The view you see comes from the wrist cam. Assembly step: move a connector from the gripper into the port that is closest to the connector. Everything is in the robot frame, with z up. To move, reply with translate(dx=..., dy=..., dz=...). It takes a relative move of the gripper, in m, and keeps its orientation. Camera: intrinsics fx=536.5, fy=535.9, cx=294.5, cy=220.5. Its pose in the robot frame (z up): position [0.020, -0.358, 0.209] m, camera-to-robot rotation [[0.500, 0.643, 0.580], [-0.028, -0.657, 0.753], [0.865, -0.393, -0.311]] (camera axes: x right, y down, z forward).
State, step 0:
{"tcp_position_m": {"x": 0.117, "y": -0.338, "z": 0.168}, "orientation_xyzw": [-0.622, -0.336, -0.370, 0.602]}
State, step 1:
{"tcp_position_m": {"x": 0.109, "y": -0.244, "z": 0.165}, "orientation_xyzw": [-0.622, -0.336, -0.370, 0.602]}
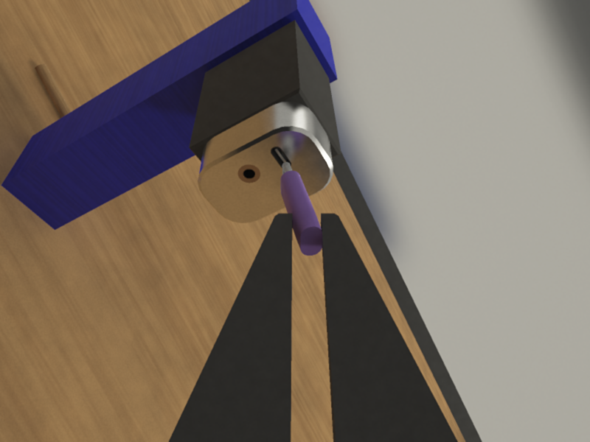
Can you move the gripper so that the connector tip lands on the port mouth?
translate(dx=-0.003, dy=0.005, dz=0.000)
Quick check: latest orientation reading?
[-0.622, -0.336, -0.370, 0.602]
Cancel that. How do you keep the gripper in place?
translate(dx=0.000, dy=0.000, dz=0.000)
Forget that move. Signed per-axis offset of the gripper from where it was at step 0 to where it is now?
{"x": -0.008, "y": 0.094, "z": -0.003}
